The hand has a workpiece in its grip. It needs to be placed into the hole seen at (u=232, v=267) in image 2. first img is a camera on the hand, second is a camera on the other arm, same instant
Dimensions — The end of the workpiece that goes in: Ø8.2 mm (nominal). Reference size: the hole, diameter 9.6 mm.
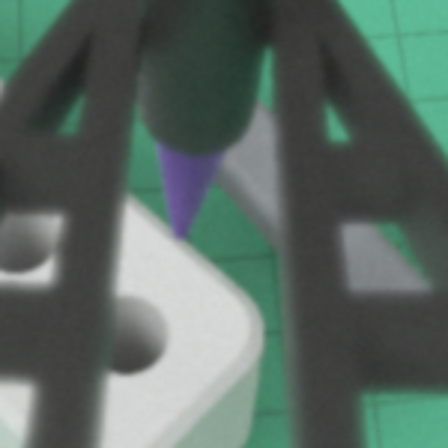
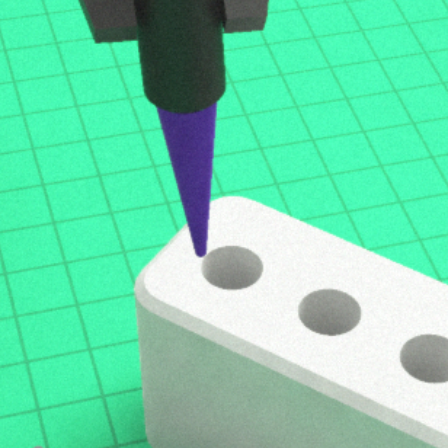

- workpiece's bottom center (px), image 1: (180, 233)
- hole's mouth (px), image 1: (125, 335)
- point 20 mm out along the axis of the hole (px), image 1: (118, 267)
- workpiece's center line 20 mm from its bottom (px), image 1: (190, 149)
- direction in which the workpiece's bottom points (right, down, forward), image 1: [-0.08, 0.58, 0.81]
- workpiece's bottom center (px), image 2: (200, 253)
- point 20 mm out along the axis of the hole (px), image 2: (232, 166)
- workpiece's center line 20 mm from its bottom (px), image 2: (190, 143)
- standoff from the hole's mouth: 11 mm
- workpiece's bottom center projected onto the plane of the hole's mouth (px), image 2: (202, 307)
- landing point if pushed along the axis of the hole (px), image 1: (180, 273)

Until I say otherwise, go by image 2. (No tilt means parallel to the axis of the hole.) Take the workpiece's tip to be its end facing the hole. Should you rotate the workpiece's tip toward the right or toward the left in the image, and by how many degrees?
Toward the left, 3°

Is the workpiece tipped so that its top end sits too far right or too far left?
left

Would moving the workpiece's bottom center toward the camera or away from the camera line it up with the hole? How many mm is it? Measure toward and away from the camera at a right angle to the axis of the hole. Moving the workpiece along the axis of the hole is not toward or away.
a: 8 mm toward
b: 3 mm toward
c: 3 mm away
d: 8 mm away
d

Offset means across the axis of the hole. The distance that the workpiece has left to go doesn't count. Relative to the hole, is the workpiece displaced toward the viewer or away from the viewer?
Toward the viewer

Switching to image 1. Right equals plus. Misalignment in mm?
6 mm

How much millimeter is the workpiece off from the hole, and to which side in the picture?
6 mm to the right
